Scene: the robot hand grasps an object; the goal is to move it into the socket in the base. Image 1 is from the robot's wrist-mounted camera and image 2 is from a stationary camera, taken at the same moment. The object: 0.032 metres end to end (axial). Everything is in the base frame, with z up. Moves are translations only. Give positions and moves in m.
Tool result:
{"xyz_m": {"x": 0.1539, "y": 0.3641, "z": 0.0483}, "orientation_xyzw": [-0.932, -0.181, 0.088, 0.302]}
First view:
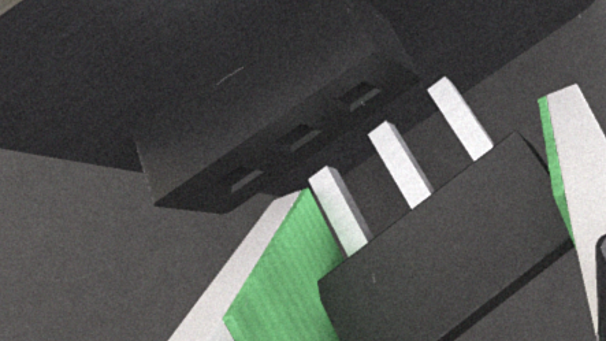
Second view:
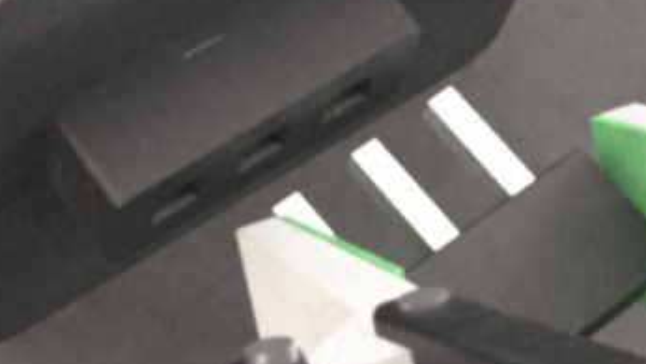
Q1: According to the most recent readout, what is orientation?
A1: [-0.932, -0.181, 0.088, 0.302]
